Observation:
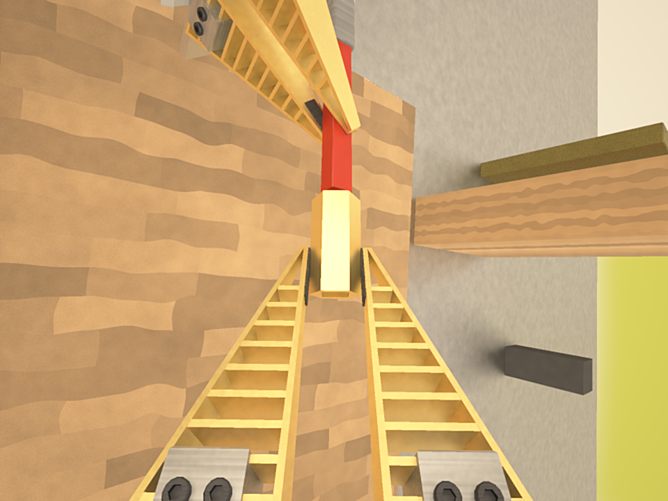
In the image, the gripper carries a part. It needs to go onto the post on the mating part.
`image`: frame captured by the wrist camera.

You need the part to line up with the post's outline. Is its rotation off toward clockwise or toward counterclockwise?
It's off toward counterclockwise.
